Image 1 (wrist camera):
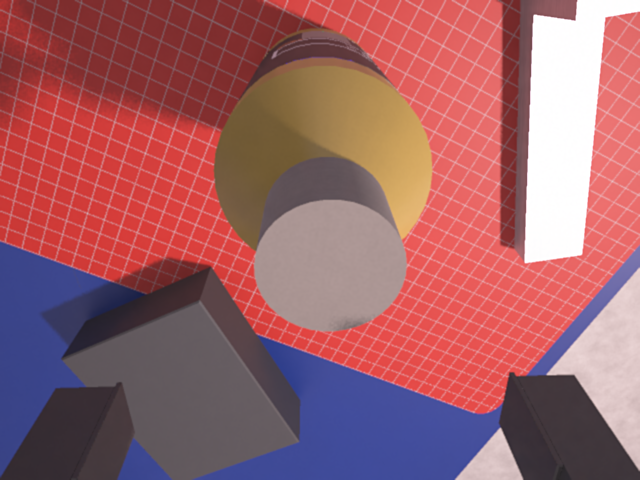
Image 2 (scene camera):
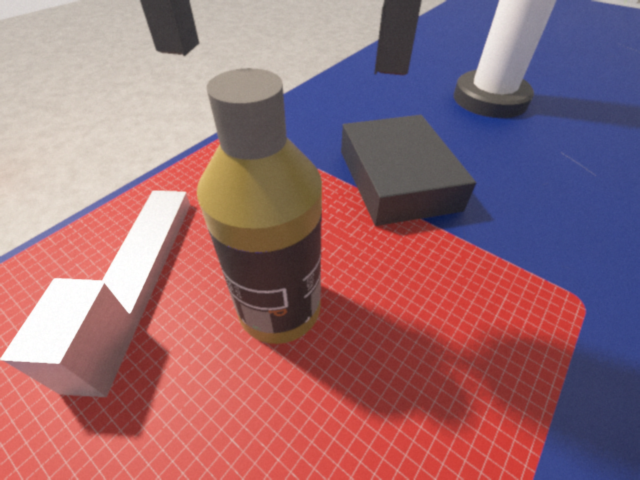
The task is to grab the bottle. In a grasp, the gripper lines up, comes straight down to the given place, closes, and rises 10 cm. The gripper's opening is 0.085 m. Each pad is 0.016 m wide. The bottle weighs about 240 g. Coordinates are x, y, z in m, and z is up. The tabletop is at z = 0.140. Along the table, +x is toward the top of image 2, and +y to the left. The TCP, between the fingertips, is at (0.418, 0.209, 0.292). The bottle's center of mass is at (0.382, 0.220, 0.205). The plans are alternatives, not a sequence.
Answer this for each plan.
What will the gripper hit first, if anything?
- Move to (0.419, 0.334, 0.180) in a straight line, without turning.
The bottle
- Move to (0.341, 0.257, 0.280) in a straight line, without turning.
Nothing
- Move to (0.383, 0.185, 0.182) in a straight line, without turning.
The bottle
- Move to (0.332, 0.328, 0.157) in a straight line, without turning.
The bottle
